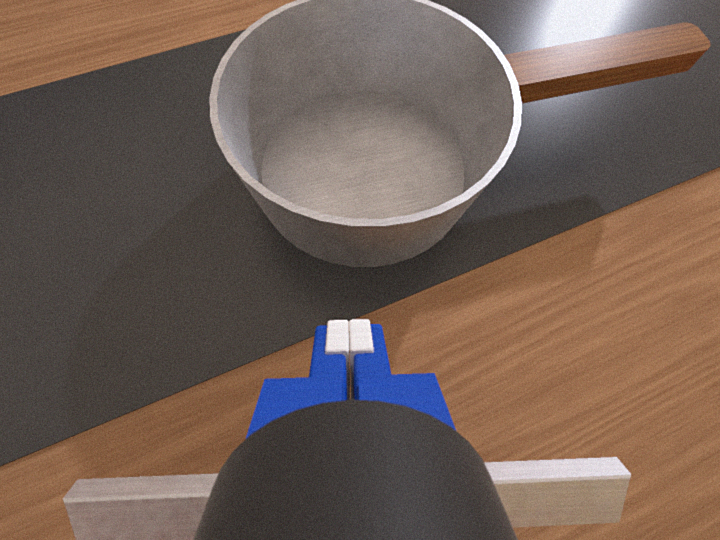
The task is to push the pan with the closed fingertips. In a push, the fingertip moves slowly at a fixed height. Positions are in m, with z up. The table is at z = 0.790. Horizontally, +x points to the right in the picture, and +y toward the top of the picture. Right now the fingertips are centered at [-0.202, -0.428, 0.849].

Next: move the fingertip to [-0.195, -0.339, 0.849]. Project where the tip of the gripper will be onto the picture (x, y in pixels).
[367, 157]

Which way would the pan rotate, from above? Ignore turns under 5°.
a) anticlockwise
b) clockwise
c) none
c

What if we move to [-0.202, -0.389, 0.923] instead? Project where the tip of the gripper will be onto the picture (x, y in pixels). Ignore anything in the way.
[349, 130]

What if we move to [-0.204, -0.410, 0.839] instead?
[344, 310]

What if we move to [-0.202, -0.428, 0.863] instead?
[349, 340]

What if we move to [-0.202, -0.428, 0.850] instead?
[349, 348]
